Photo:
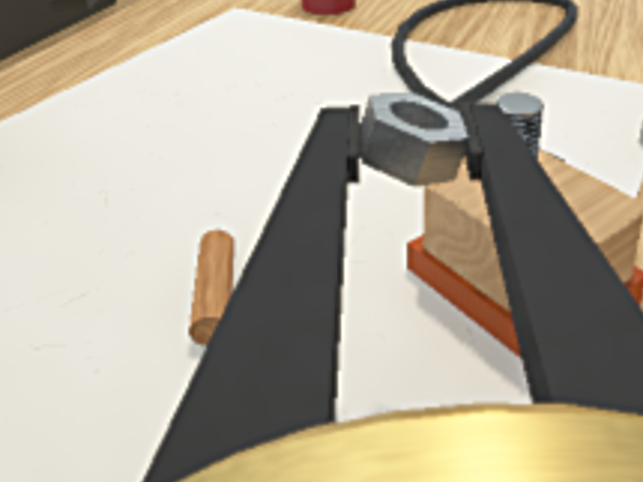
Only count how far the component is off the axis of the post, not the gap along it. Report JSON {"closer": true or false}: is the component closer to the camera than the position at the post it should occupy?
{"closer": true}

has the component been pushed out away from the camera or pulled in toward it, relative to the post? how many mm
pulled in toward the camera, 33.8 mm

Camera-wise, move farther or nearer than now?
Farther

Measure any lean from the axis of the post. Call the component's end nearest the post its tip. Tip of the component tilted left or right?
Left

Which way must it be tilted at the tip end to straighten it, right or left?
right

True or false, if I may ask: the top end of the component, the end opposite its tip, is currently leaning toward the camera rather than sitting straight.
False

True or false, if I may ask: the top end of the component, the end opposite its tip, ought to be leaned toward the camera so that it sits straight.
True

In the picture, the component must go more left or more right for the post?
More right

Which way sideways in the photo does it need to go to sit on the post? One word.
right

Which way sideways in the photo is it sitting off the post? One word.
left
